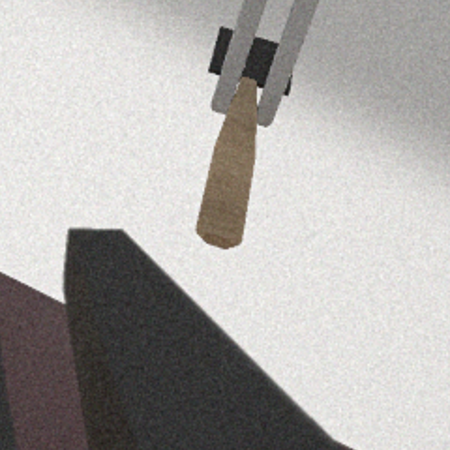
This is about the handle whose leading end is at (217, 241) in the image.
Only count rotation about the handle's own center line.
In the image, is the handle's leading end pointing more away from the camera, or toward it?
toward
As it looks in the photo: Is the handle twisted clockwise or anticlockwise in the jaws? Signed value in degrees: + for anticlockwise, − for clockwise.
0
